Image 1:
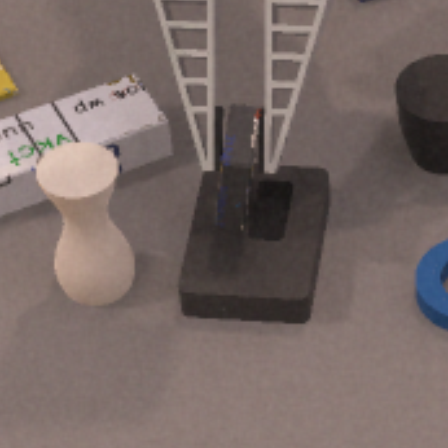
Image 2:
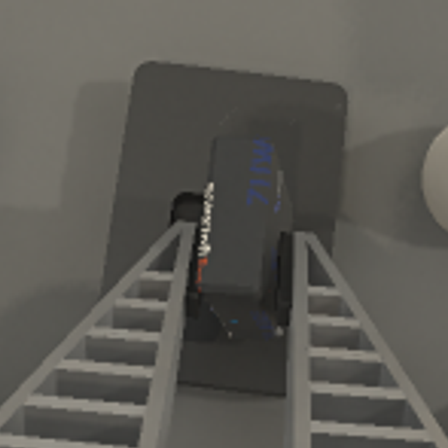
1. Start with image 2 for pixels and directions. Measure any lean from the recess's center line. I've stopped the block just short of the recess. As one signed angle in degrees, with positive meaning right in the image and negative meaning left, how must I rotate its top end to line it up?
9.2°
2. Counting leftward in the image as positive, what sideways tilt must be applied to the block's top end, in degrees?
-9.2°
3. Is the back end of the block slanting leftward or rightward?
It slants leftward.
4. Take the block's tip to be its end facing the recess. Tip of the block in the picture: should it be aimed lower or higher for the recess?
higher
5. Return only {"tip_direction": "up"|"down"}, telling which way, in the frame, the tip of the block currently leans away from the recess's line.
{"tip_direction": "down"}
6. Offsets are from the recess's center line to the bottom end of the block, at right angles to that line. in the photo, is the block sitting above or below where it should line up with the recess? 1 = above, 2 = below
2
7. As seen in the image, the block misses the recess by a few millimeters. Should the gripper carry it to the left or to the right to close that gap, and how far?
To the left, 11.0 mm
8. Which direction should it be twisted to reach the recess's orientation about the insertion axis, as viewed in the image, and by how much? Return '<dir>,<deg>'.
clockwise,1.9
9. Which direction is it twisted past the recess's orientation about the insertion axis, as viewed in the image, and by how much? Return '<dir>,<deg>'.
counterclockwise,1.9
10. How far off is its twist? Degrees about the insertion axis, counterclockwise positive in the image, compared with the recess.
+1.9
